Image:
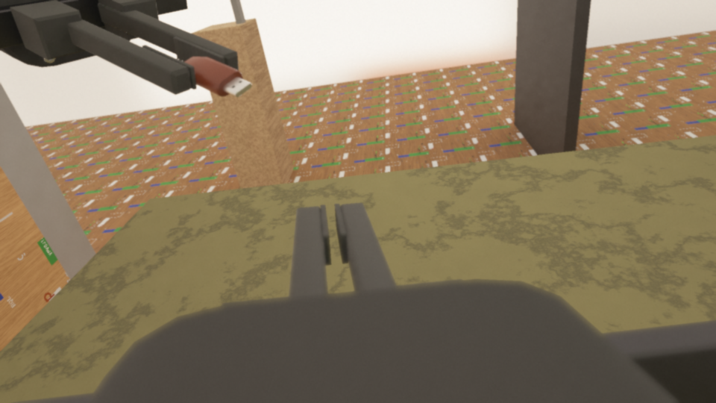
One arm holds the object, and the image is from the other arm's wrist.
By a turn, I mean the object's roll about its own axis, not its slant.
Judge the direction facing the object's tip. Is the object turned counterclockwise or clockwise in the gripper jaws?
Counterclockwise
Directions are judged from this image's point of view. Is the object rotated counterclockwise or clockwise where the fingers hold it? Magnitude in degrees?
Counterclockwise, 14°
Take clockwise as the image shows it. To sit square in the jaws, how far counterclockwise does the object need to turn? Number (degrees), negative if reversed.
-14
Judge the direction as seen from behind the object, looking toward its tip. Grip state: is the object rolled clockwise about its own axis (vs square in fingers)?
Yes
